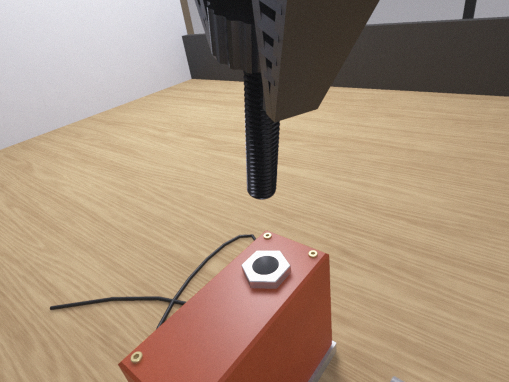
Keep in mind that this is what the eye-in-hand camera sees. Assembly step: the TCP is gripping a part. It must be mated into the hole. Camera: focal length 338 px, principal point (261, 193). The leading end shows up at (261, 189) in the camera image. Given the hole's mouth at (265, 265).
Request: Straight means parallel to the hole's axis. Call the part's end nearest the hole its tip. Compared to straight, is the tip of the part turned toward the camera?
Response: No

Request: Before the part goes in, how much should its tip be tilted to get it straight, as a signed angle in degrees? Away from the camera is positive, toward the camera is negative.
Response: -16.5°

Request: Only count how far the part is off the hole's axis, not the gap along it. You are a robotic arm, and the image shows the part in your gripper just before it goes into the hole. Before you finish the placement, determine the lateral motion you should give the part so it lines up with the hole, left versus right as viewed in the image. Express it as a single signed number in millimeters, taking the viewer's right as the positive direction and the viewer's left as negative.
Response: -3.4 mm

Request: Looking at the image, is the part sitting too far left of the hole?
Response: No

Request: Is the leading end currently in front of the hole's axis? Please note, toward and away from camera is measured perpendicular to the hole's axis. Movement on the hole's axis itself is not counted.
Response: No
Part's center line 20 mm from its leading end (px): (262, 151)
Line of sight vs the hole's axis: 46.7 degrees
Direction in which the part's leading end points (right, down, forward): [-0.01, 0.68, 0.74]
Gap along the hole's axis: 37.2 mm
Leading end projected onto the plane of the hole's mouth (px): (272, 258)
